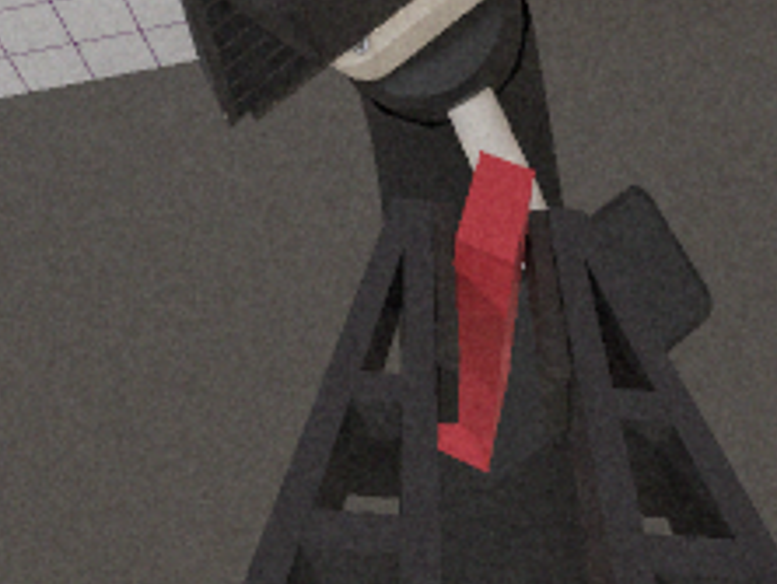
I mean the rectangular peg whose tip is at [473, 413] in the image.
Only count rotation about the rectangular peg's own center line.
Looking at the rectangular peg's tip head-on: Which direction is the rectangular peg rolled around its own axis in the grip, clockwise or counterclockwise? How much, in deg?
Counterclockwise, 17°
